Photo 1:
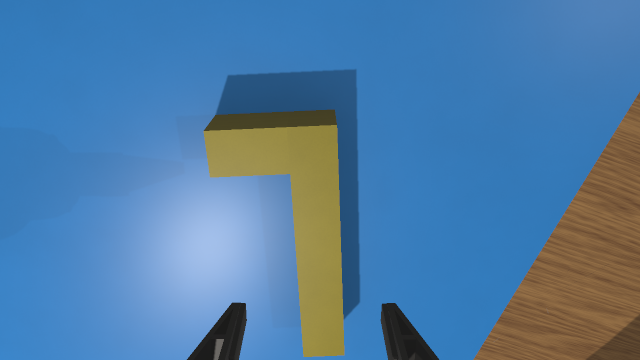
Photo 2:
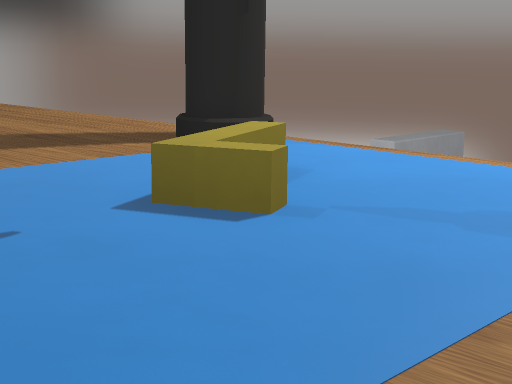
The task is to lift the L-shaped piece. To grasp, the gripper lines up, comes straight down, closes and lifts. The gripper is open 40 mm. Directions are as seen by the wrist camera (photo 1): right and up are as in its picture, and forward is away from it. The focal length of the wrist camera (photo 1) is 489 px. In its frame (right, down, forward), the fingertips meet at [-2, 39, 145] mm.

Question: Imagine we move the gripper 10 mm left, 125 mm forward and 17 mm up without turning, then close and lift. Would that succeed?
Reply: No

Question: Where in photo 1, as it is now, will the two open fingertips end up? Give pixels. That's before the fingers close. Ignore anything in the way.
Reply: [262, 220] and [334, 220]

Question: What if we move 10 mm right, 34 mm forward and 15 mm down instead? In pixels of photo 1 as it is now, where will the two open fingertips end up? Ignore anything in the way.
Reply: [288, 327] and [397, 327]
